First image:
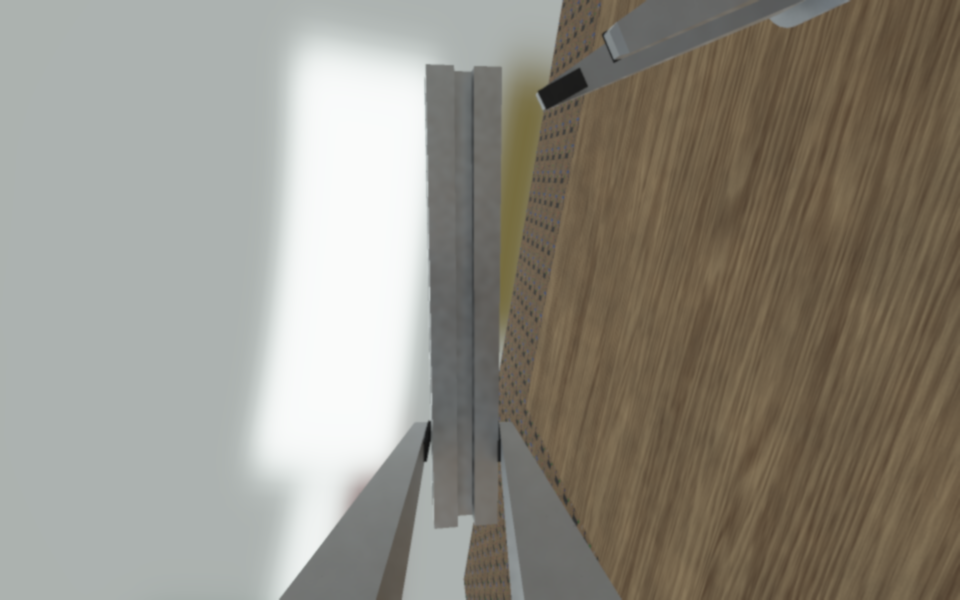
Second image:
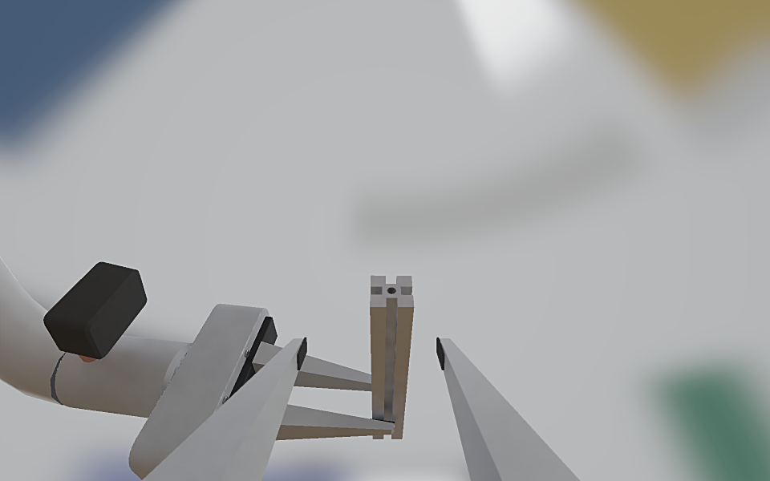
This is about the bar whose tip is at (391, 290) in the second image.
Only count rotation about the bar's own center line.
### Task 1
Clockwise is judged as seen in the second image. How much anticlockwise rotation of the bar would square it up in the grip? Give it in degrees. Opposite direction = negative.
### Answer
-7.2

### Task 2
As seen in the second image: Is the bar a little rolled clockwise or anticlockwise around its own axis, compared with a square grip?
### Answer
anticlockwise
